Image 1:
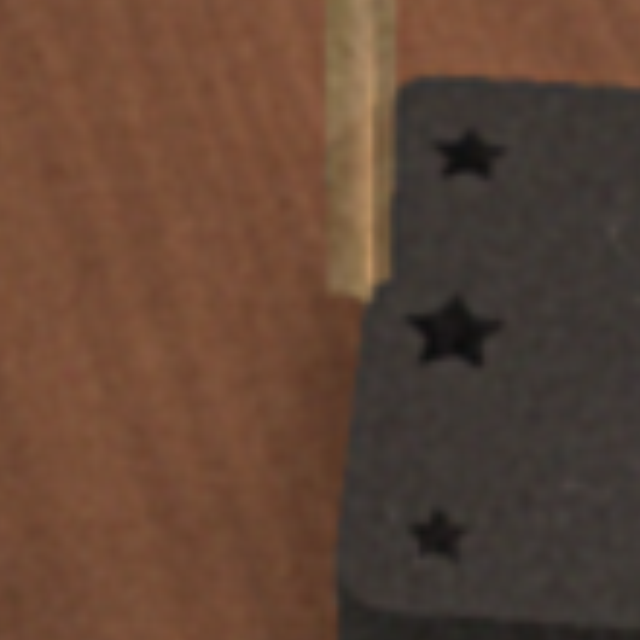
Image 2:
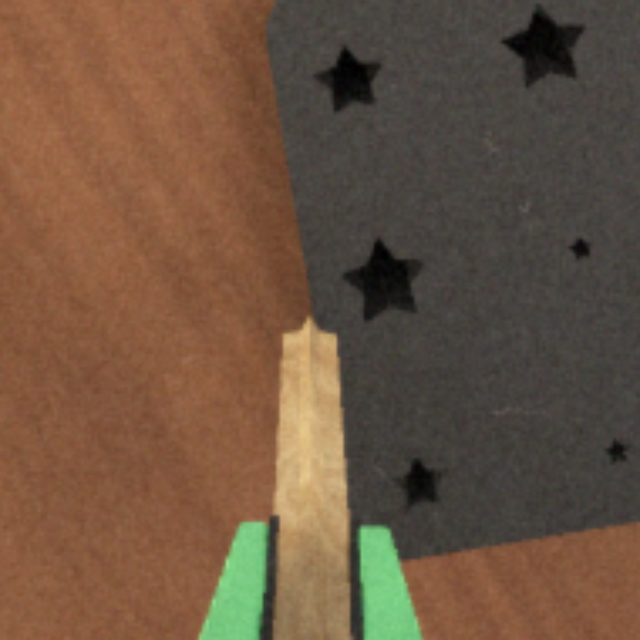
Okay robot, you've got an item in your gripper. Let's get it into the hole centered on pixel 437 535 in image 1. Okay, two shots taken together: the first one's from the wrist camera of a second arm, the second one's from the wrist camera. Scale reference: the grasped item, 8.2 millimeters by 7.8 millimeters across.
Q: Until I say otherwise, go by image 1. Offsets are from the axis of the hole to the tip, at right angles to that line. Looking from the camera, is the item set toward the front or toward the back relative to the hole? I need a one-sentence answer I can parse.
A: It is set toward the back.
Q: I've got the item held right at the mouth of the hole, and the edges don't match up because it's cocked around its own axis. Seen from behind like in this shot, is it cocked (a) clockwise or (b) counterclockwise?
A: a
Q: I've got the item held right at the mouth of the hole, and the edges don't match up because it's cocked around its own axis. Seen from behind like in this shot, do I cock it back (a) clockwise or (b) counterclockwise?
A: b
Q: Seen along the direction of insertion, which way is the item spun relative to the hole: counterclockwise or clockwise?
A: It's spun clockwise.
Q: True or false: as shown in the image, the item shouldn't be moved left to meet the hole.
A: True
